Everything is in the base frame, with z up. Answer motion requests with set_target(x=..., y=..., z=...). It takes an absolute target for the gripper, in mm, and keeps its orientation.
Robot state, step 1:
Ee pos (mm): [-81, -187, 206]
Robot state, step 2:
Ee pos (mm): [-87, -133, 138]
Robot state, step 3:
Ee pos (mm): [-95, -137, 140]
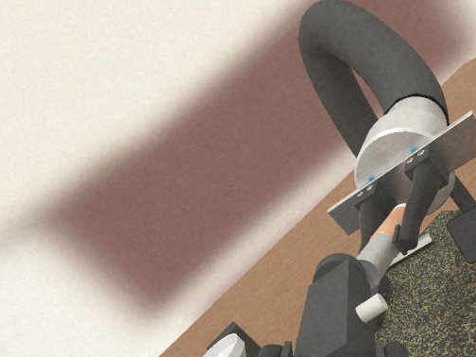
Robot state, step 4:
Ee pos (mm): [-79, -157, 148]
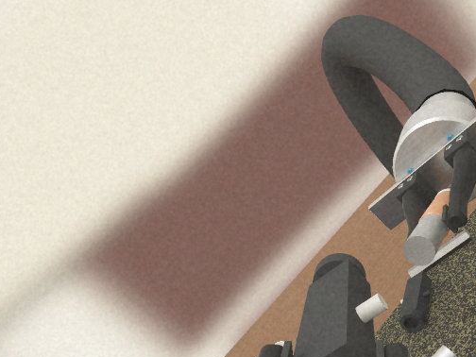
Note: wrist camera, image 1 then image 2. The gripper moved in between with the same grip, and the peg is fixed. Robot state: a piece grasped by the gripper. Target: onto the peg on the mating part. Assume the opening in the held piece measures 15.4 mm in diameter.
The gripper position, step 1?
[-81, -187, 206]
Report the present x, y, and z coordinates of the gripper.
[-79, -157, 148]
